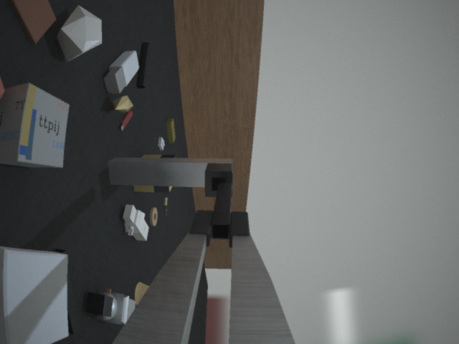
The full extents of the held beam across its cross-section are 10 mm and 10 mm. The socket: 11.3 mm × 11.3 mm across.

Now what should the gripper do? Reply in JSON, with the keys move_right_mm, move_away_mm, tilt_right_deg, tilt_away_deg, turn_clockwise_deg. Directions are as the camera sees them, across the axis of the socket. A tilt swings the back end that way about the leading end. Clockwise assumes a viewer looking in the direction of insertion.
{"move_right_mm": -5.2, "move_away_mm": 0.1, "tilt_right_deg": 1, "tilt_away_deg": -2, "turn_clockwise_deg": -1}
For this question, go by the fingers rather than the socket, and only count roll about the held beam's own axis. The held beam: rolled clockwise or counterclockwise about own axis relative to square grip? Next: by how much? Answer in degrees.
0°
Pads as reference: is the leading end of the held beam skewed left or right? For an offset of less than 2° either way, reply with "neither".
neither
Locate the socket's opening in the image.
(218, 184)
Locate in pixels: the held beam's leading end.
(225, 189)
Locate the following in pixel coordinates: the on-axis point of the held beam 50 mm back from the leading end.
(221, 221)
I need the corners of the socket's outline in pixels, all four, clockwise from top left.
(211, 177), (226, 177), (225, 191), (211, 190)
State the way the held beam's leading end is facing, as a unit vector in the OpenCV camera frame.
[0.03, -0.31, 0.95]
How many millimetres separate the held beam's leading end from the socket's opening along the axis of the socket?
10 mm
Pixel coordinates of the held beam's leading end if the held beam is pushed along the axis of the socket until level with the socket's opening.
(225, 184)
